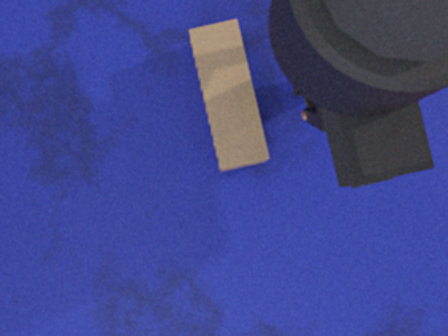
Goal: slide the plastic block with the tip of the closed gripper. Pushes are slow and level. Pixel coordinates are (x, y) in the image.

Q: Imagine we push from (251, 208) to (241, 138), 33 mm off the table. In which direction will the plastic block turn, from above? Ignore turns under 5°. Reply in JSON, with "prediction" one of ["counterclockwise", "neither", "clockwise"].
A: {"prediction": "neither"}
